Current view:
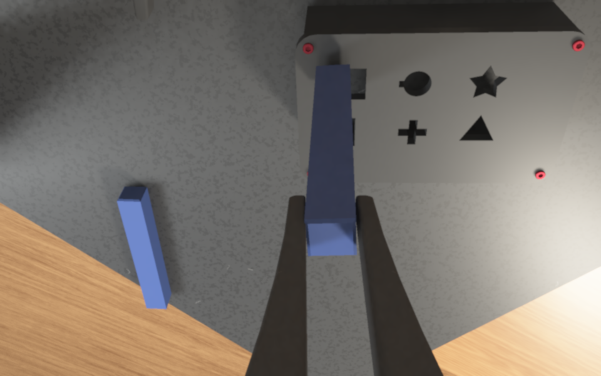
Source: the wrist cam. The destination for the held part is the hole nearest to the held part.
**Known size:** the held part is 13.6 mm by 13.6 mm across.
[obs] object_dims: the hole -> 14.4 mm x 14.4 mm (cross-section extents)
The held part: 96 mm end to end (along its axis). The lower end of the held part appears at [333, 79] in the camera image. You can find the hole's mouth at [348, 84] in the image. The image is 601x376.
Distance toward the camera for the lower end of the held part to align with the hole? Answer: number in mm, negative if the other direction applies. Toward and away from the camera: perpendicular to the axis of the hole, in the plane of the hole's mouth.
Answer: -4
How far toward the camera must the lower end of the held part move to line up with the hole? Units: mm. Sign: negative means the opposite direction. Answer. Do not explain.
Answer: -4
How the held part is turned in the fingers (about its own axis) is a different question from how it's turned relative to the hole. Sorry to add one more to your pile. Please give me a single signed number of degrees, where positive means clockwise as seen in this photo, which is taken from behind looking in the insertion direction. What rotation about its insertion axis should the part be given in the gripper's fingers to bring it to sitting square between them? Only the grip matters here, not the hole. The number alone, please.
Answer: 5
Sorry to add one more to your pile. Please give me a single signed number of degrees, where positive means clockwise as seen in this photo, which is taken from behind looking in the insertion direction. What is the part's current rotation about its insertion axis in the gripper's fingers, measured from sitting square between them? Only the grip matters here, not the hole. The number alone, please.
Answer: -5
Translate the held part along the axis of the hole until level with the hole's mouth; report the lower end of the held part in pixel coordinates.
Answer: [333, 75]
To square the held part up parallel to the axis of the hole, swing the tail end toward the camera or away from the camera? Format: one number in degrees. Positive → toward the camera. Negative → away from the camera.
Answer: 0
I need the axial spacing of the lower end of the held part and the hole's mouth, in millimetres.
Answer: 4 mm
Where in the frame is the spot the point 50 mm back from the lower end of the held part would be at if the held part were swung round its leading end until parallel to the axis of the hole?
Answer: [332, 146]
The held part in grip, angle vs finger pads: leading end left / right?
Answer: Right
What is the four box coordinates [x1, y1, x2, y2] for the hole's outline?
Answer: [331, 68, 366, 99]
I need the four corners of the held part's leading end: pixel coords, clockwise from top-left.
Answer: [318, 66], [347, 65], [348, 91], [320, 93]
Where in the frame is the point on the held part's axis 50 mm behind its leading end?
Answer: [332, 146]
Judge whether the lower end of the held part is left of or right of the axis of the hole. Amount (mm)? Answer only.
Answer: Left, 6 mm
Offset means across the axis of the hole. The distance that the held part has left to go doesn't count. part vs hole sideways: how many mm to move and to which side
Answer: 6 mm, right
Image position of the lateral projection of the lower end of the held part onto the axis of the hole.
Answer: [349, 88]
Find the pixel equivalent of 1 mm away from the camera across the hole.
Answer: 2.2
